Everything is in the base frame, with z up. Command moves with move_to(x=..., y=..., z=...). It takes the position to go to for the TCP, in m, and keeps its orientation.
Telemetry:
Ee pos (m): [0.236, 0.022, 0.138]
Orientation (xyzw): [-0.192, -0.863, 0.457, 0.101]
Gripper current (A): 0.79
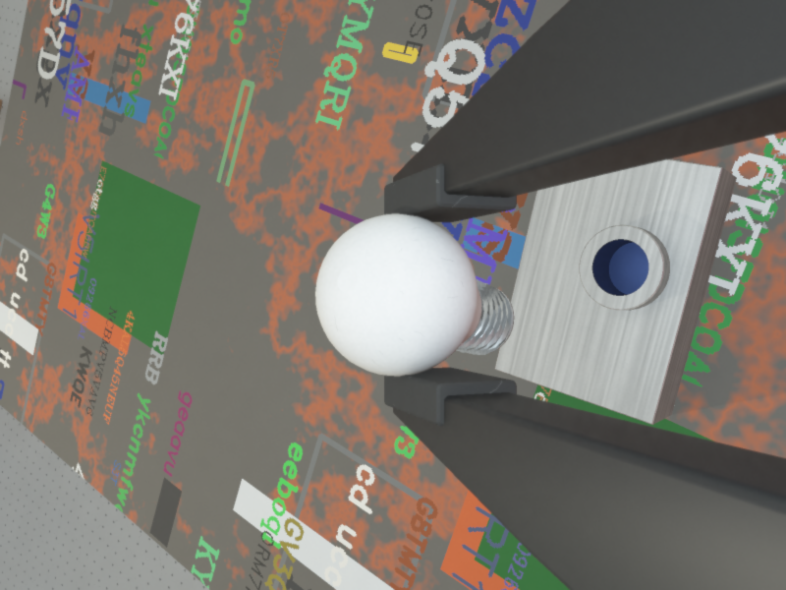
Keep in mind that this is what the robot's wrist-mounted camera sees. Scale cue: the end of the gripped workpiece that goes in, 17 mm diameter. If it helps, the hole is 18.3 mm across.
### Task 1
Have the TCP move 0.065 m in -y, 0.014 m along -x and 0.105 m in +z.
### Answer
move_to(x=0.222, y=-0.043, z=0.243)

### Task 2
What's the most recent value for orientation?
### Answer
[-0.192, -0.863, 0.457, 0.101]
